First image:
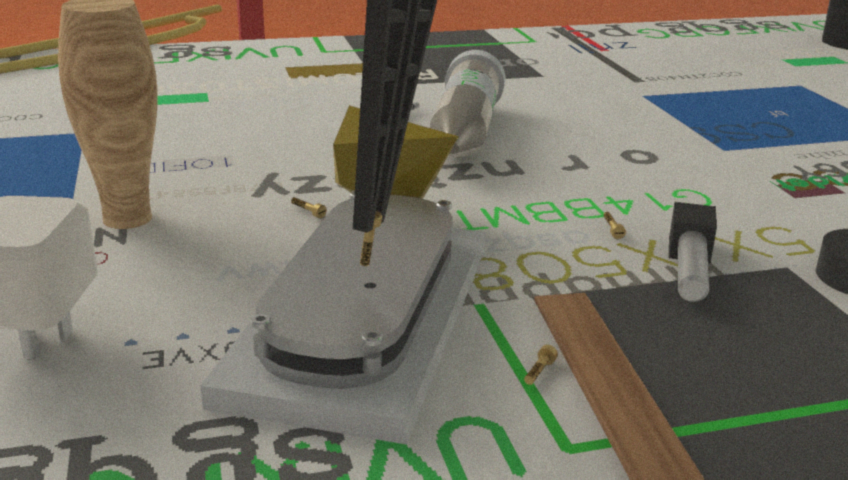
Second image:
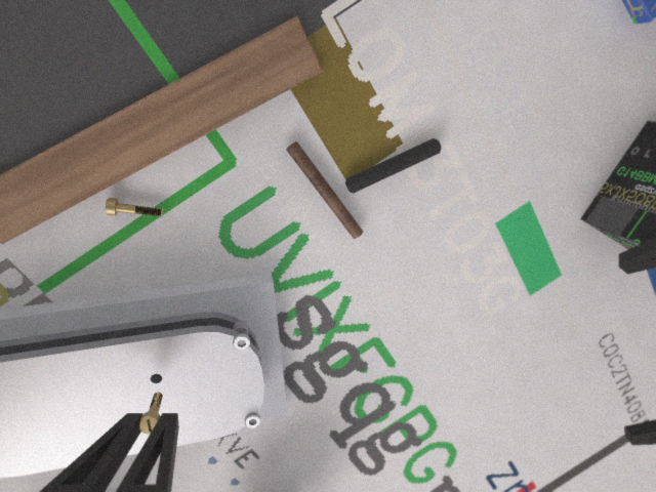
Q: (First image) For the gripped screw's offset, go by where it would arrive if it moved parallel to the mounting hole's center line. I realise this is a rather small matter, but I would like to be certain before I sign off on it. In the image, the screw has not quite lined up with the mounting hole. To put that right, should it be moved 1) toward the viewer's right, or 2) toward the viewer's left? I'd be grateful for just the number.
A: 1
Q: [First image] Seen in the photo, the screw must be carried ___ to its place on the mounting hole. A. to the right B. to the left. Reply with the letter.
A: A
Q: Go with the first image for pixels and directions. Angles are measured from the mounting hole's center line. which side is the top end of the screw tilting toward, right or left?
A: right
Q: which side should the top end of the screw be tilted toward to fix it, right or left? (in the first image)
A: left
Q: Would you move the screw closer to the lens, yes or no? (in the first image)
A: No
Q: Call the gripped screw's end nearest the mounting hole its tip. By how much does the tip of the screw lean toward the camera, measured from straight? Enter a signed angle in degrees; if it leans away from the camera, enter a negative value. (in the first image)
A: -3°
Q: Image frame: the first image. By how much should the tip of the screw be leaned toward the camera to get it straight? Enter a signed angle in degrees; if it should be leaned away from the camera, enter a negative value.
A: 3°
